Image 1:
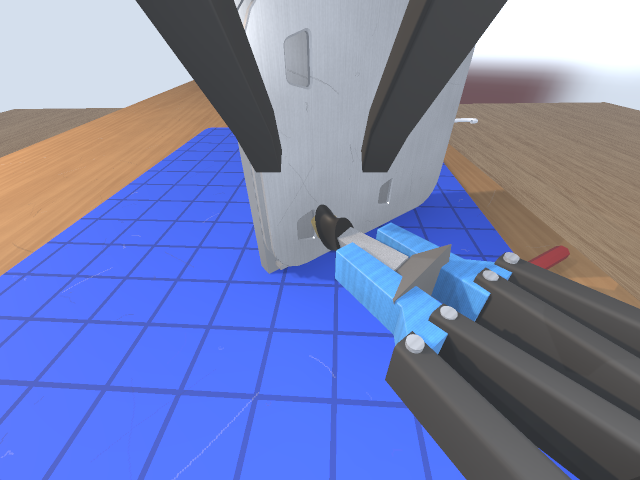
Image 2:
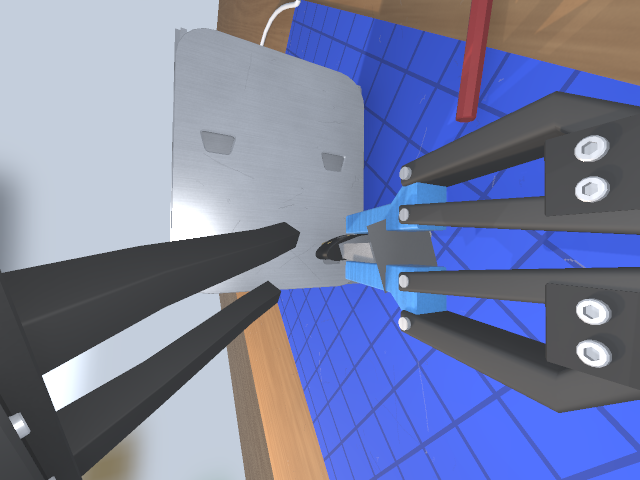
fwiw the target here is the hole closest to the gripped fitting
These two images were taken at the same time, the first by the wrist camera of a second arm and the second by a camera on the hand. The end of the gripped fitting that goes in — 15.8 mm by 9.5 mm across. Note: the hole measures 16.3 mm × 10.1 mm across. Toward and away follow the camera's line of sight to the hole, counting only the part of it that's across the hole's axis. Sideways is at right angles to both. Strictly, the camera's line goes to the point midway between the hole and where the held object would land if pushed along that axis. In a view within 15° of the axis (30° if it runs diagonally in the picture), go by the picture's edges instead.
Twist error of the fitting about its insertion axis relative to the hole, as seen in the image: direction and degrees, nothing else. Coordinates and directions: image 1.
counterclockwise 19.3°
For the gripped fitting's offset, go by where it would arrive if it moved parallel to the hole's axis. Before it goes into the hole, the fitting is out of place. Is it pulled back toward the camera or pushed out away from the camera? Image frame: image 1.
Pushed out
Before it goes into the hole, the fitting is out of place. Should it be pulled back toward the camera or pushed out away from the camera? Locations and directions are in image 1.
Pulled back
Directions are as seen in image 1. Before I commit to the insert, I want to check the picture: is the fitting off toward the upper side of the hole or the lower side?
It's off toward the upper side in the picture.
